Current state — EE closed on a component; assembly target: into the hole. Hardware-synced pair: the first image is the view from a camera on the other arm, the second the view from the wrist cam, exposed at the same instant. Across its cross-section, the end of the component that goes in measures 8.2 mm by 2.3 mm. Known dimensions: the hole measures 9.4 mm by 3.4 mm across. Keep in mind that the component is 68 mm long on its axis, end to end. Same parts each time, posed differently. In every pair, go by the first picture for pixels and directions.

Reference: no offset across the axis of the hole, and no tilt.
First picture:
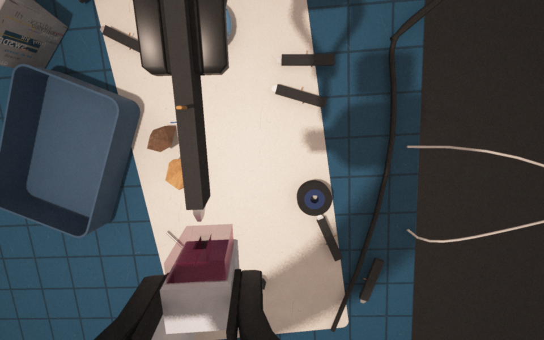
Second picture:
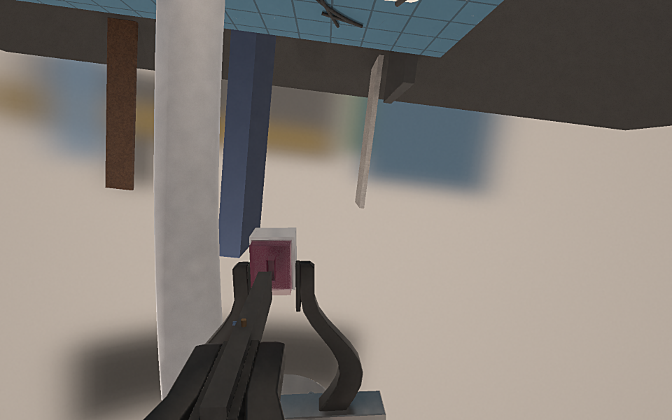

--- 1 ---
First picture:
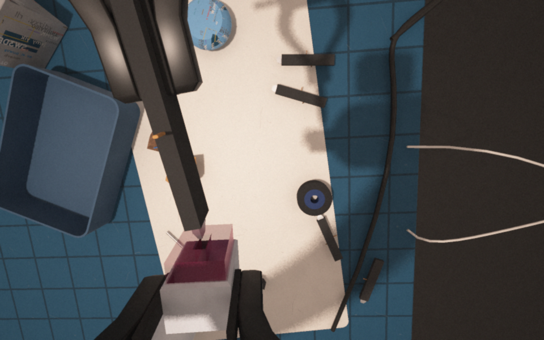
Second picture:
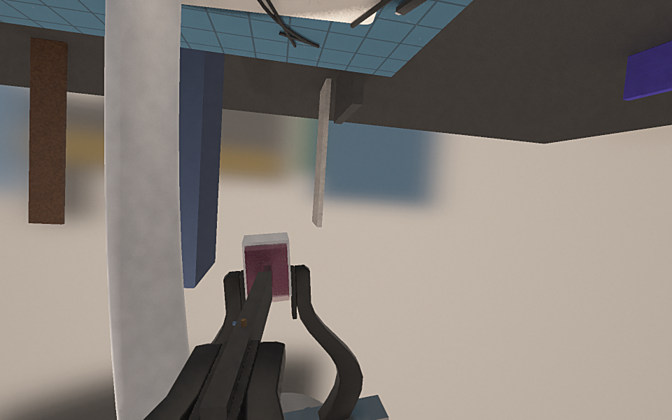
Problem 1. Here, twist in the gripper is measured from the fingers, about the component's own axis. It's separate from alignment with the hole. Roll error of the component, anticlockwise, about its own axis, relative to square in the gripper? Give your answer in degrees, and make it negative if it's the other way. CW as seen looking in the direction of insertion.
0
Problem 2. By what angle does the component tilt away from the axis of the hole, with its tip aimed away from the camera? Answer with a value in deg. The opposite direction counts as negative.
+2
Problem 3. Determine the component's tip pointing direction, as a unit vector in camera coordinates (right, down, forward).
[0.17, 0.94, 0.30]

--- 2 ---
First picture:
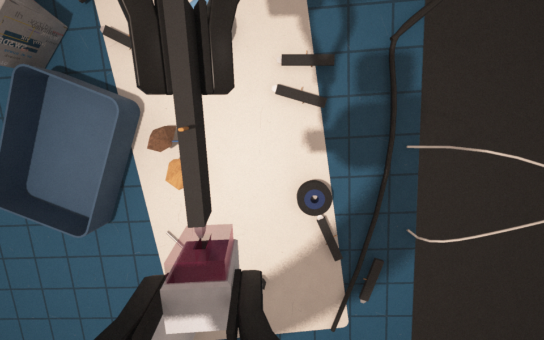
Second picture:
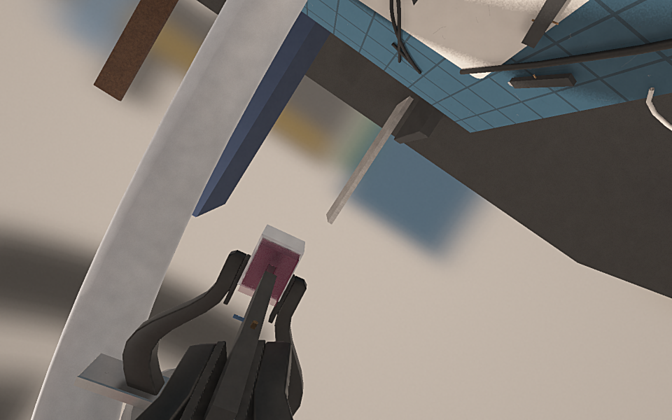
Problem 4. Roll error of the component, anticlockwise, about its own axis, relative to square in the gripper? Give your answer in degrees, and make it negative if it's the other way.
-26
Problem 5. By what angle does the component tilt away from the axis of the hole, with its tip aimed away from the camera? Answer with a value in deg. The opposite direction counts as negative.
0
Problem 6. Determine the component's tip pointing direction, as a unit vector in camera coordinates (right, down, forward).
[0.03, 0.97, 0.23]

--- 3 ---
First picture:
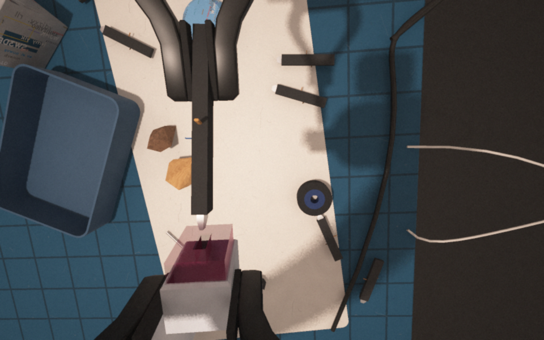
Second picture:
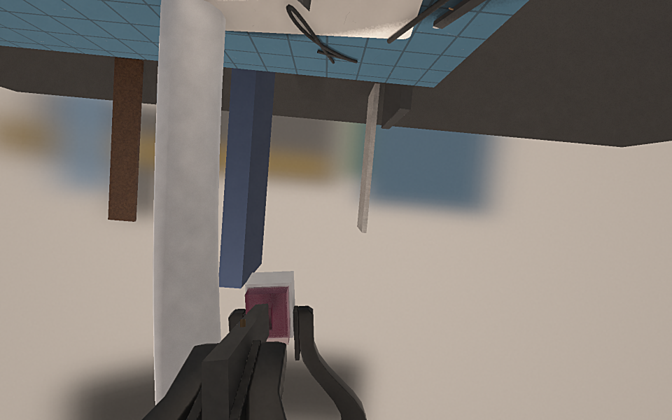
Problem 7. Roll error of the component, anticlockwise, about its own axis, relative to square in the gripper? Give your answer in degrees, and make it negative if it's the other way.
+3
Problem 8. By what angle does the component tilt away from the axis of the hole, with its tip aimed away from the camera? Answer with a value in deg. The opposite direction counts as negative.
-14
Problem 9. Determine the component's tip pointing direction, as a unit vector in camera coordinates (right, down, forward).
[0.00, 1.00, -0.04]

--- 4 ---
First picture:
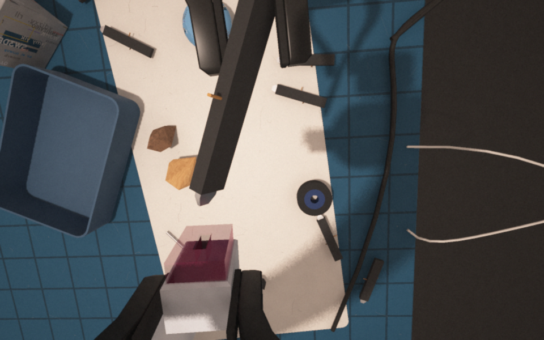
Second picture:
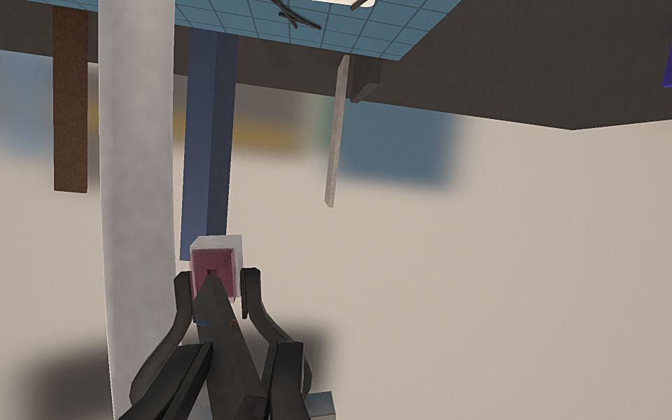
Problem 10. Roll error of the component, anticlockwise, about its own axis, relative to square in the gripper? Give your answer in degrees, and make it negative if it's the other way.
-30
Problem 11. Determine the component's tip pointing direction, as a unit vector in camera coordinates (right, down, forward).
[-0.31, 0.93, 0.21]
